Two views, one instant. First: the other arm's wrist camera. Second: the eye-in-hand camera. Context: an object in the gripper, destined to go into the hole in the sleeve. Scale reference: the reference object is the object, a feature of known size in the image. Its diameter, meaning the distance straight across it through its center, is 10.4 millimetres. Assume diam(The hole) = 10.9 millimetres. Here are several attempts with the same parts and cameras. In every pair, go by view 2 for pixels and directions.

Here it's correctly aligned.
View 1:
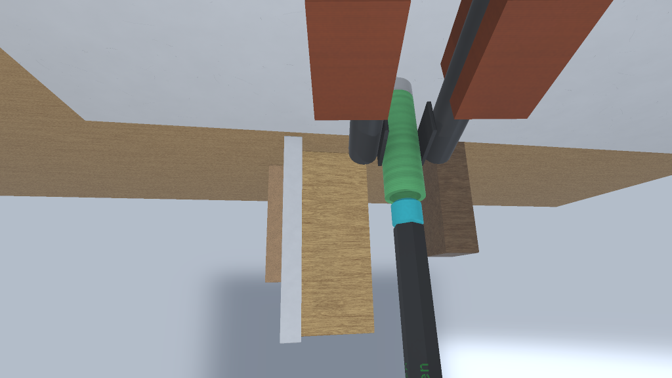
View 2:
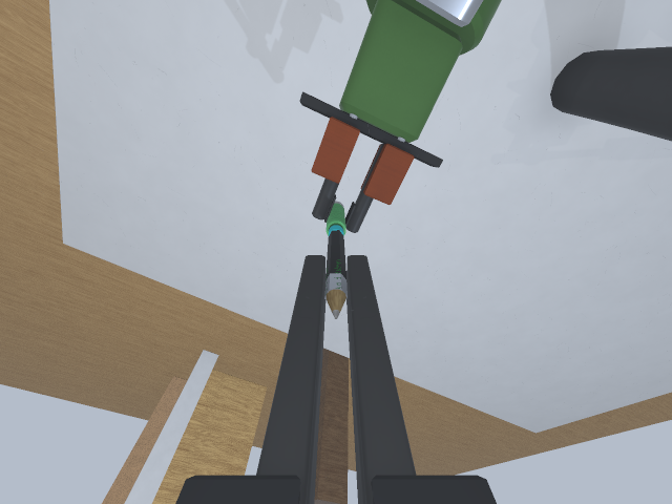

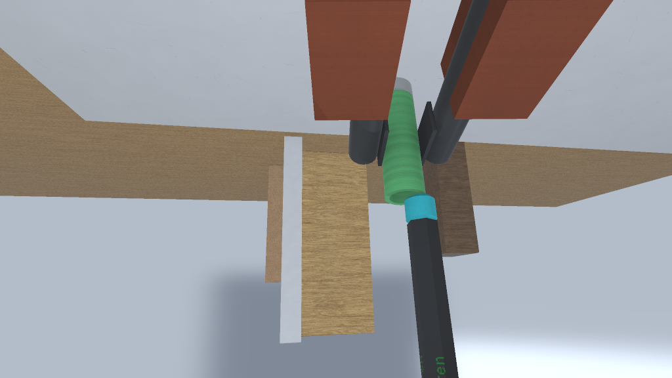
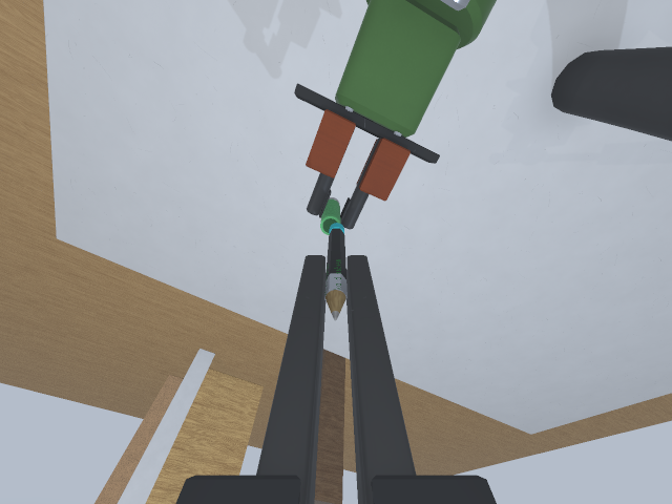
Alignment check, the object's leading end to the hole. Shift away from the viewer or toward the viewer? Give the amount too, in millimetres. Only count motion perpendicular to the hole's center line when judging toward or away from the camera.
2.2 mm toward
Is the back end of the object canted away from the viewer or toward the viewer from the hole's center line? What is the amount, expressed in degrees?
2 degrees away
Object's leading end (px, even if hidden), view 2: (336, 229)
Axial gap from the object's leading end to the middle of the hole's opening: 0.3 mm

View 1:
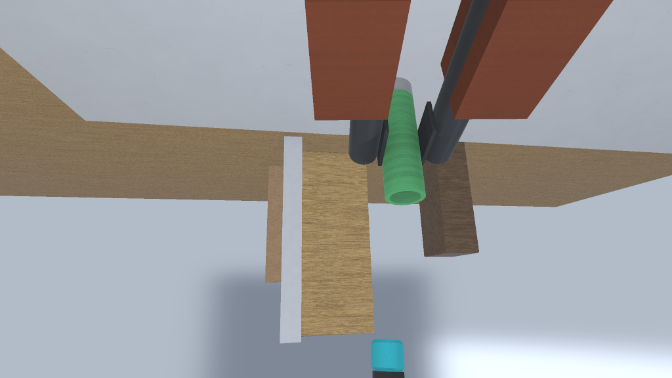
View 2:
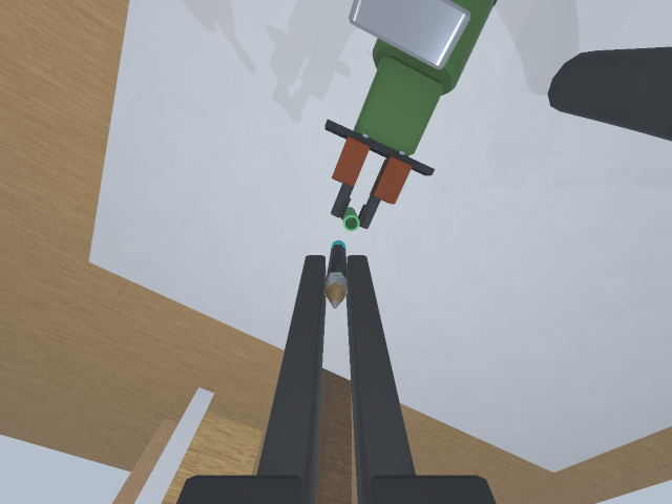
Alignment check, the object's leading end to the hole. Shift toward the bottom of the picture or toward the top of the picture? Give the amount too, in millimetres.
7.2 mm up
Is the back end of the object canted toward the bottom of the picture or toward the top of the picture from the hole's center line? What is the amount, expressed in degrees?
3 degrees up
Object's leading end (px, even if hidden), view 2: (338, 247)
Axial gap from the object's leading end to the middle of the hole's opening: 45.4 mm
